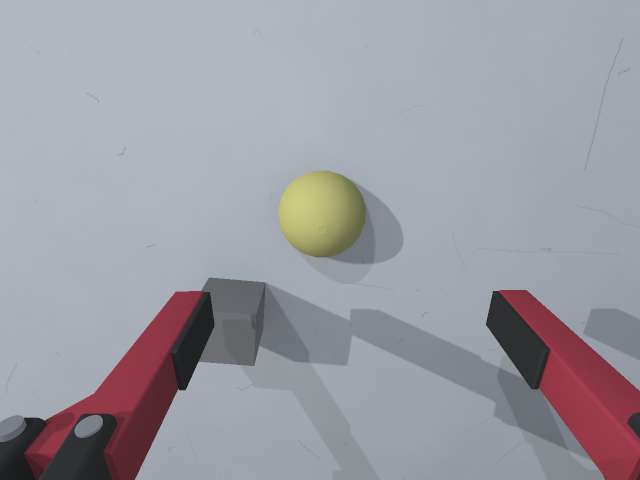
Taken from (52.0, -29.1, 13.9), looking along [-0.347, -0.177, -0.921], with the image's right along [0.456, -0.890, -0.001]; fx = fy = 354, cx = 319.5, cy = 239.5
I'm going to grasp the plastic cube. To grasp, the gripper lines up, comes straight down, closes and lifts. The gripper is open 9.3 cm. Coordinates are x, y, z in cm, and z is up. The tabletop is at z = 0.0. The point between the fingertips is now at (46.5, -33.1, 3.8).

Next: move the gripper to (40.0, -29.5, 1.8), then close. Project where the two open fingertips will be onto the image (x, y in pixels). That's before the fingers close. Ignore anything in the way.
(96, 361) and (309, 360)

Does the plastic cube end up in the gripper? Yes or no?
No

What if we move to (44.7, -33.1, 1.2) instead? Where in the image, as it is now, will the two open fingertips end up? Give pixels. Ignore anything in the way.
(215, 304) and (435, 304)

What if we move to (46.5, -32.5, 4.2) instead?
(193, 307) and (478, 306)
